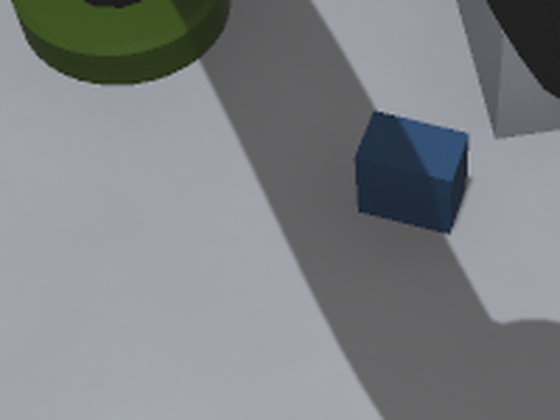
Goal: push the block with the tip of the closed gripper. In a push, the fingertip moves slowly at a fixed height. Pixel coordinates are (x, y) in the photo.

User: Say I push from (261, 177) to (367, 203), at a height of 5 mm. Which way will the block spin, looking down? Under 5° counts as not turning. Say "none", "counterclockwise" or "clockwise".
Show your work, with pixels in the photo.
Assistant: In the photo, it goes mostly right.
The center of mass is at (412, 173). Projected to the push's height, it's at (412, 192).
The push's line passes below the center of mass.
Pushing right, below the center of mass, turns it counterclockwise.
Answer: counterclockwise
